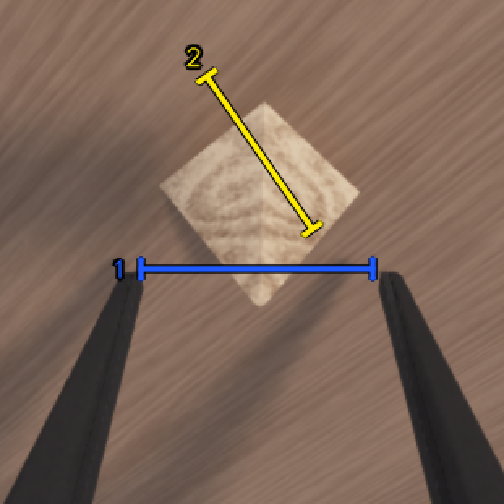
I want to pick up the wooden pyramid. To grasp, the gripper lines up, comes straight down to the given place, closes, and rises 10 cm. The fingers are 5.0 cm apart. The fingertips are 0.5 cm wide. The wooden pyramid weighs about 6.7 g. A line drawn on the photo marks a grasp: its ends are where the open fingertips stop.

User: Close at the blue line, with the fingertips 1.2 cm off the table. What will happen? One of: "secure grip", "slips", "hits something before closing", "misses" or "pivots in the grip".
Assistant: slips
